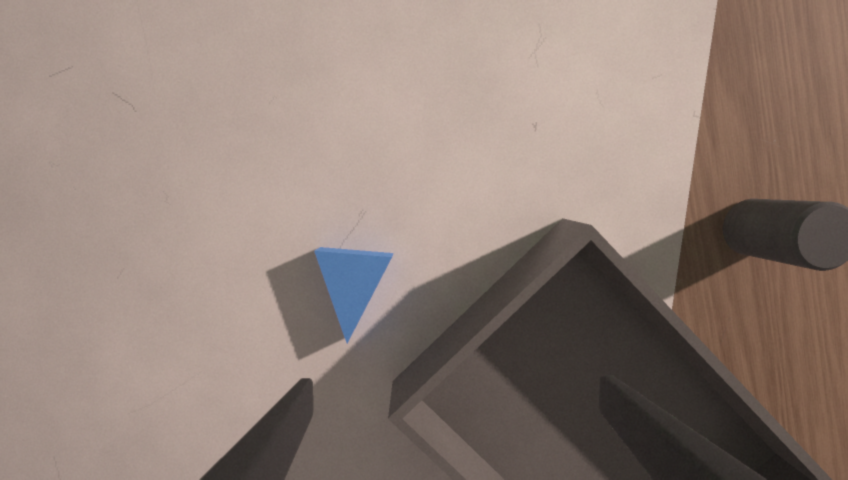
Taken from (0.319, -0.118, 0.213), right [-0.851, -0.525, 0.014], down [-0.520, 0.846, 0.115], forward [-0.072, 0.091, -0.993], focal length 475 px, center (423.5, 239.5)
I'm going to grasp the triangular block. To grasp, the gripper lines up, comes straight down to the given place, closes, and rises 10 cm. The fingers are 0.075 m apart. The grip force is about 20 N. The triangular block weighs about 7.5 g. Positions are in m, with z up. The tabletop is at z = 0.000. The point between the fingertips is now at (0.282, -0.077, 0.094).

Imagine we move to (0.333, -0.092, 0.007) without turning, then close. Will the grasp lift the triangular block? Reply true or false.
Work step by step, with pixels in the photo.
Open fingertips: (271, 219) and (444, 218)
Their height above the table: 0.007 m
Way in: clear.
Between the pads: nothing. They close 0.008 m to the side of it.
Answer: false
